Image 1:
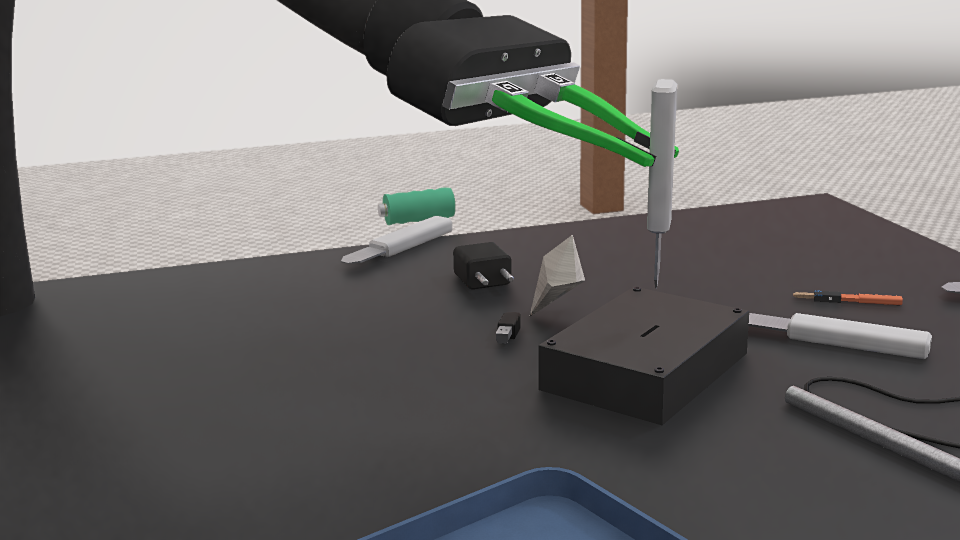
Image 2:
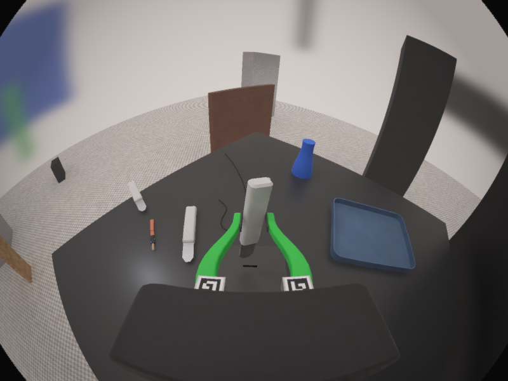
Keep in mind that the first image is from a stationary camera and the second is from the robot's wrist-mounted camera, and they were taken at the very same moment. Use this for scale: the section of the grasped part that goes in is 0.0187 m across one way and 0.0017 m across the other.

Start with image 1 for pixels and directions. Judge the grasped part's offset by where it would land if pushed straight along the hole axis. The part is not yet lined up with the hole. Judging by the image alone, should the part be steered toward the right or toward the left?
Toward the left
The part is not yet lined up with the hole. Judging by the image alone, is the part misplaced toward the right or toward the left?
Toward the right
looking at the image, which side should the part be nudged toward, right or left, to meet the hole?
left
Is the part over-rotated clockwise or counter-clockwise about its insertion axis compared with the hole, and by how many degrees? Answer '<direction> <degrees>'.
counter-clockwise 22
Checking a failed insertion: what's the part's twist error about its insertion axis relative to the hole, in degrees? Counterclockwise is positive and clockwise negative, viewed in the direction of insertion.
22°
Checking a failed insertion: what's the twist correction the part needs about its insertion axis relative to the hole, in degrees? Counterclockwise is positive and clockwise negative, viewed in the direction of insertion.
-22°
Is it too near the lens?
No
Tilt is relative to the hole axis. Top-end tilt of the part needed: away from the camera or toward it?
The top end needs tilting 5° away from the camera.
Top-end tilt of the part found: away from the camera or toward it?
The top end is tilted 5° toward the camera.
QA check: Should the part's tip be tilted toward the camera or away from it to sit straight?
The tip should be tilted 5° toward the camera.
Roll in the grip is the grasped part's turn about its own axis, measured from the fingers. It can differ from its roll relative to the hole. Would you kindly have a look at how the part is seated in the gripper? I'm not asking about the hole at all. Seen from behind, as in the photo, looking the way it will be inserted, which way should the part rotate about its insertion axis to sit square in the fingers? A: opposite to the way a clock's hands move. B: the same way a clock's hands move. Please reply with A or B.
B
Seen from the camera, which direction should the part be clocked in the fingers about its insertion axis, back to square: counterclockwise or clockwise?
clockwise
